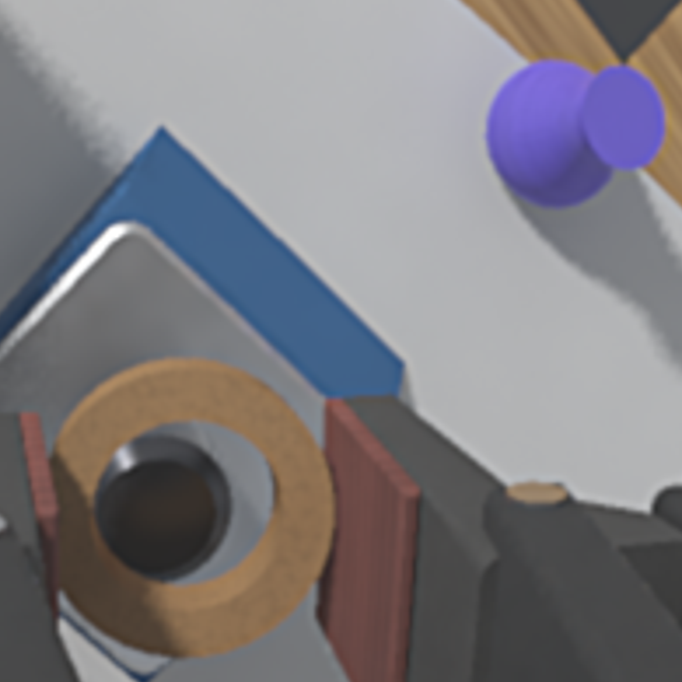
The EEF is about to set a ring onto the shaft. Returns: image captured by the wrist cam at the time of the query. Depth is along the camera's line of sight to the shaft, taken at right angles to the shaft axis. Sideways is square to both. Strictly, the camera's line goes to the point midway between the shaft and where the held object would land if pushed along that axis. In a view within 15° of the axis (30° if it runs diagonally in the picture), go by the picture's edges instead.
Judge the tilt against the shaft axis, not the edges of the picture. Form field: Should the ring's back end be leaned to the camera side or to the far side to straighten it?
The back end should be leaned 7.9° to the far side.

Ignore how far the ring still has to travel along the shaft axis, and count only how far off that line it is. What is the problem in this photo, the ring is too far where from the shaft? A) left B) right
B

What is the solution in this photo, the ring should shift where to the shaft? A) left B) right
A

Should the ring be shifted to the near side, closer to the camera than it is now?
No
